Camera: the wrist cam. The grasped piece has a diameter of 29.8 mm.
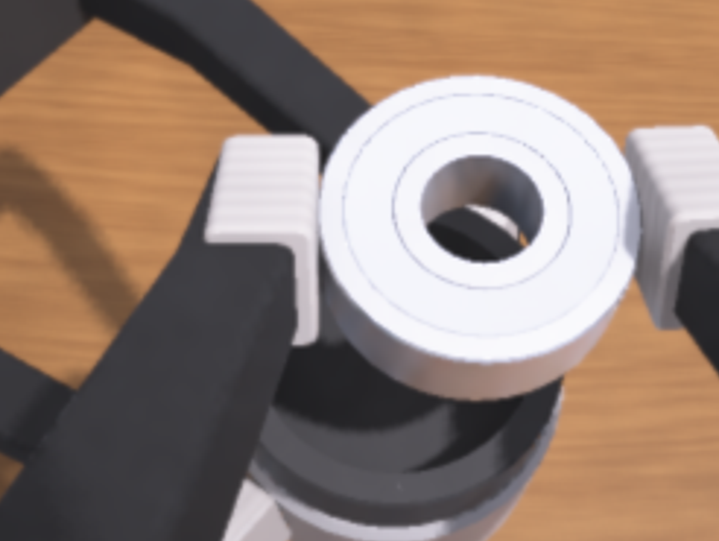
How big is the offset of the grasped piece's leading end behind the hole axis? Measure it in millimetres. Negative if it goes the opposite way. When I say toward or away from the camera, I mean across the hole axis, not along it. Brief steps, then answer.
Leading end at (472, 256), hole at (395, 338)
Gap along the axis ≈ 14.8 mm
Pushed straight in, it lands at (460, 315)
Its miss has a component of 31.7 px away from the viewer
Scale that way ≈ 8.36 px/mm
Offset = 31.7 / 8.36 = 3.8 mm
Answer: 3.8
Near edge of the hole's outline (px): (372, 471)
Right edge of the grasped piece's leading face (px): (621, 274)
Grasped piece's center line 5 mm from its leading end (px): (477, 232)
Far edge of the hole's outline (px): (414, 218)
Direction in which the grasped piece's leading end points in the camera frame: [-0.01, 0.63, 0.77]
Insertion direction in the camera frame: [-0.01, 0.63, 0.77]
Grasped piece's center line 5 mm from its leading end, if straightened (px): (477, 232)
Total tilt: 0 degrees
